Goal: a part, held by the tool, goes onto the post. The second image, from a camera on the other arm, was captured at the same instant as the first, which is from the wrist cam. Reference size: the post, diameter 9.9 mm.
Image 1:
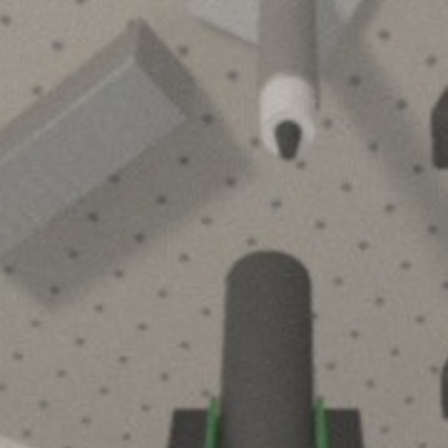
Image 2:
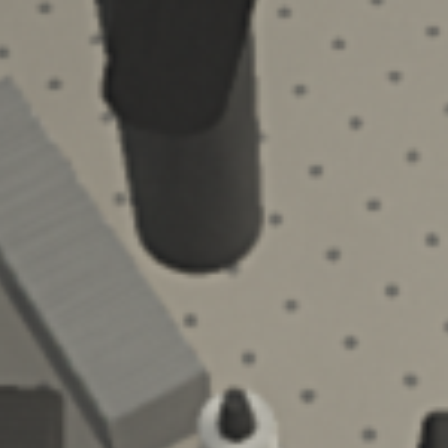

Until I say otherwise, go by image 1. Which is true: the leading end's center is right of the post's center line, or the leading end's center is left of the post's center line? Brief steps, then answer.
Leading end at (268, 284), post at (288, 153)
Gap along the axis ≈ 33.3 mm
Pushed straight on, it lands at (270, 167)
Its miss has a component of 18.1 px left
Scale that way ≈ 6.03 px/mm
Offset = 18.1 / 6.03 = 3.0 mm
Final answer: left
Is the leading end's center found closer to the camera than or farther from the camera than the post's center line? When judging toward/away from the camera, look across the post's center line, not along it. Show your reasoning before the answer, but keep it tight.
Image 1: leading end at (268, 284), post at (288, 153)
Image 2: leading end at (199, 220), post at (234, 398)
Let g be the gap along the axis, d the offset away from image 1's camera, and s the offset to the right in image 1
s ≈ -3.0 mm
In image 1 it looks 19.0 mm out along the axis: 0.5 g + 0.86 d + 0.01 s = 19.0
In image 2 it looks -2.0 mm across the axis (right is positive): -0.98 d - 0.21 s = -2.0
Solving: g = 33.4 mm, d = 2.7 mm
Final answer: farther
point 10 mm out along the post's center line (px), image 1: (288, 185)
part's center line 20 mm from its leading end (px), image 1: (267, 370)
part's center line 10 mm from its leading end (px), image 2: (192, 163)
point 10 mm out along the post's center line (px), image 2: (231, 358)
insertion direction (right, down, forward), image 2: [0.02, 0.40, 0.92]
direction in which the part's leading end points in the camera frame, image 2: [0.02, 0.40, 0.92]
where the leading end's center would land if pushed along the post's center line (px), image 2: (215, 373)
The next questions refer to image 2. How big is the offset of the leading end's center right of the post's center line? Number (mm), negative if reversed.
-1.9
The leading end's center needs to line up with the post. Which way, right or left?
right
